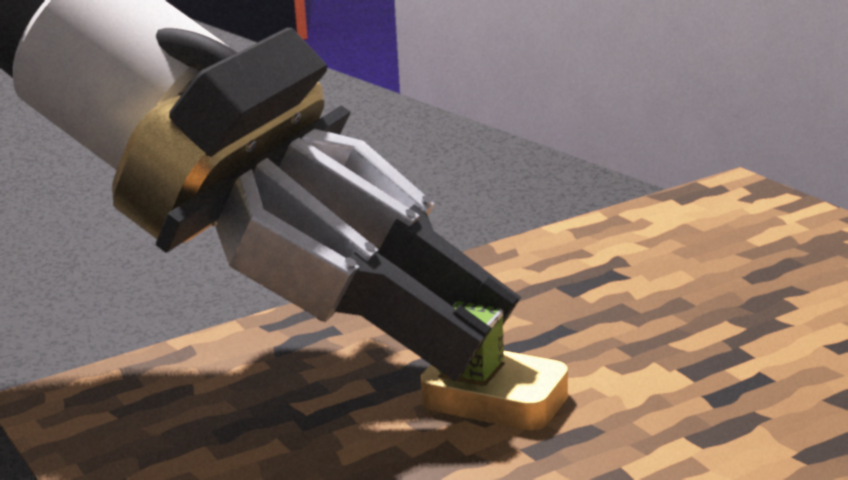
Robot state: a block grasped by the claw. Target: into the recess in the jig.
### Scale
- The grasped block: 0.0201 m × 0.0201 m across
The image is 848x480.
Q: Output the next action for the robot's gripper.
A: It's lined up and straight, so push it straight in.
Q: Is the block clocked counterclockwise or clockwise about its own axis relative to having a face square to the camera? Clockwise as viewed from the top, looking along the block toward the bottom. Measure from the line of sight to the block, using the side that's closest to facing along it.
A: clockwise
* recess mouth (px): [471, 369]
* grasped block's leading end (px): [471, 366]
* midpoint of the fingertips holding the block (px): [488, 338]
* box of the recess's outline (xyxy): [436, 353, 506, 386]
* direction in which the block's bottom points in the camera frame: [0.05, 0.92, 0.40]
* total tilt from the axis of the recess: 0.2 deg
